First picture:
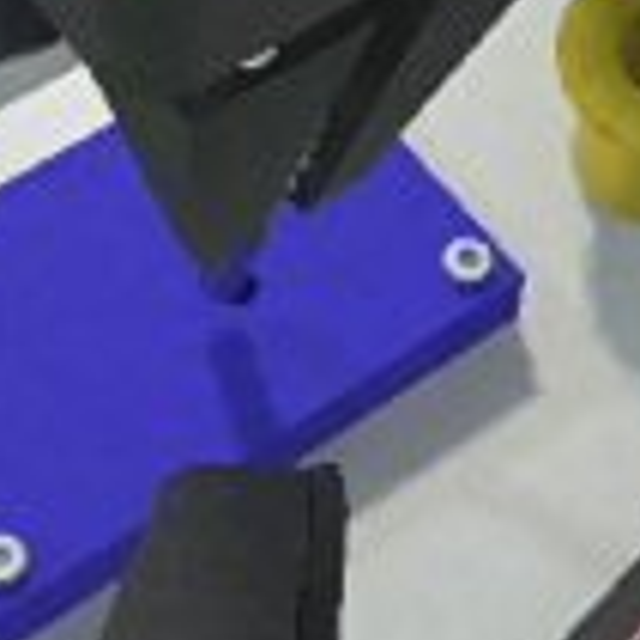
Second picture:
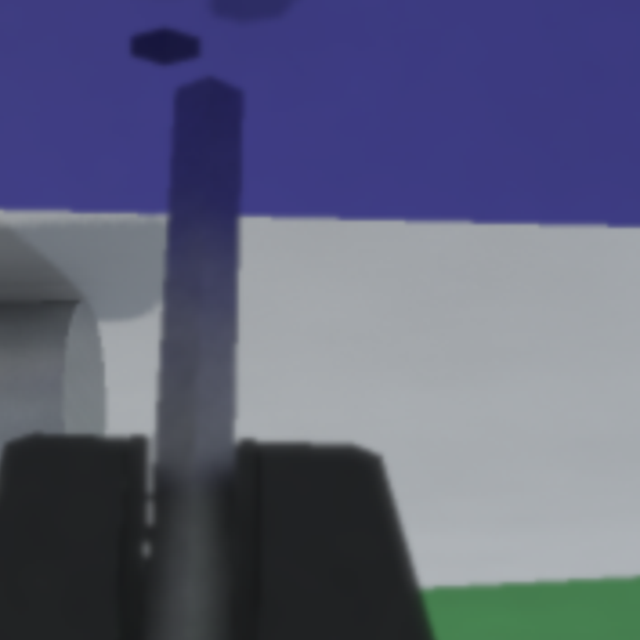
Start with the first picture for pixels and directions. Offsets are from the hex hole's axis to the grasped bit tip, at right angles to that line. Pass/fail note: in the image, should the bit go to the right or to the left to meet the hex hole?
To the right
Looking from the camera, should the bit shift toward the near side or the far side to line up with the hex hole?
Far side
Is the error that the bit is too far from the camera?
No
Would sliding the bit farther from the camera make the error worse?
No
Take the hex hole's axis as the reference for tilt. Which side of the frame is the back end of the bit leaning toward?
Right
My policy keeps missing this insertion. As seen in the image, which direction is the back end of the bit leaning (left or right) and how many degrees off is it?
Right, 10 degrees
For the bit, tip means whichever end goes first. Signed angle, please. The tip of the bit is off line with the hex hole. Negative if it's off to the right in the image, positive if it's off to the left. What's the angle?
10°
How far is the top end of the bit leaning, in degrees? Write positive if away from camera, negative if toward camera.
-15°
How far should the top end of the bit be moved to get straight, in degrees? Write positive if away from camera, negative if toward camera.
+15°
